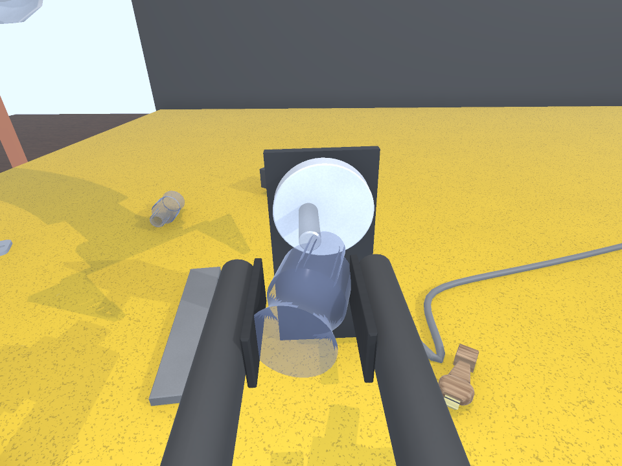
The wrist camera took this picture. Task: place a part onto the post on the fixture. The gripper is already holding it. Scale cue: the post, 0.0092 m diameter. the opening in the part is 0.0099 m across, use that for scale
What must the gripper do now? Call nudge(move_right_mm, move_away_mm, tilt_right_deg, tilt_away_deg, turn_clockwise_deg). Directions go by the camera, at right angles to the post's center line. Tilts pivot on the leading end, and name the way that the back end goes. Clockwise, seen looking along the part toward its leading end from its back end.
nudge(-5.9, 4.5, 14, 2, 0)
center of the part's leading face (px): (326, 248)
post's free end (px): (310, 241)
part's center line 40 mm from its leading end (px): (298, 322)
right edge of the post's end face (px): (319, 240)
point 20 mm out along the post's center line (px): (311, 270)
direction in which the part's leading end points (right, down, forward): [0.22, -0.46, 0.86]
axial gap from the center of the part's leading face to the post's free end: 13.3 mm
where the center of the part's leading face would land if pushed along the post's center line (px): (324, 230)
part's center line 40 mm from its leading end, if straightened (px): (336, 326)
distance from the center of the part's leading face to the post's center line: 7.5 mm
